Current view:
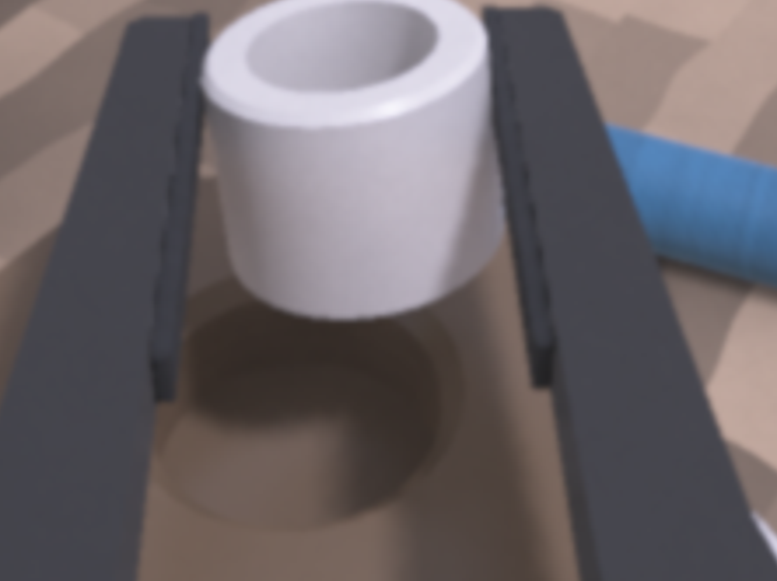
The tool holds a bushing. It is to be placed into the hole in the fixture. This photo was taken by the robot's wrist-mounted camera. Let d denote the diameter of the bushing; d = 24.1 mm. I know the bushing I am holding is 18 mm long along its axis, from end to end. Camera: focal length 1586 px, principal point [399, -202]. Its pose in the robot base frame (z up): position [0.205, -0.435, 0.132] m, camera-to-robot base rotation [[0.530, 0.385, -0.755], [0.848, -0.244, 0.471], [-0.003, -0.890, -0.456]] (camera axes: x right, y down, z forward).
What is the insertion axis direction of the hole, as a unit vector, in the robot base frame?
[0.00, 0.00, -1.00]
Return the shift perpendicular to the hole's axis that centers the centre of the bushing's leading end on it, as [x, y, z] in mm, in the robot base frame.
[3.0, -9.2, 0.0]
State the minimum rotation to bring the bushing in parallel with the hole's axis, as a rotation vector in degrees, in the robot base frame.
[-1, 10, 0]
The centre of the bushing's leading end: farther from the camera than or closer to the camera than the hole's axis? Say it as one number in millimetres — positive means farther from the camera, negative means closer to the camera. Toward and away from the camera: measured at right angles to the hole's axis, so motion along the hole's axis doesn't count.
7.1
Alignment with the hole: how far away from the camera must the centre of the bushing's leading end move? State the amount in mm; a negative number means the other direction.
-7.1
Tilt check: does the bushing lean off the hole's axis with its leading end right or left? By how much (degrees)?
6° right
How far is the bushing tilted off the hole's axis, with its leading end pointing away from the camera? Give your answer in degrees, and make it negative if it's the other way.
-9
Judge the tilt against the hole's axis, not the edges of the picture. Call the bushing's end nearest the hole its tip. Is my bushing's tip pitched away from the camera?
No.
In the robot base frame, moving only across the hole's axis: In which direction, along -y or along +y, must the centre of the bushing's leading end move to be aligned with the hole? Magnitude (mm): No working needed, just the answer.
9.2 mm -y
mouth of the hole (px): [295, 385]
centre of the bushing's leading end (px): [367, 230]
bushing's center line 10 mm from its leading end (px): [353, 130]
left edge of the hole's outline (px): [146, 392]
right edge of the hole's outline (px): [442, 377]
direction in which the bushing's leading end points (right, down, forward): [0.11, 0.94, 0.32]
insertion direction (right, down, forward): [0.00, 0.89, 0.46]
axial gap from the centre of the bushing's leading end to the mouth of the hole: 10.6 mm
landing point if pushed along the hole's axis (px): [368, 320]
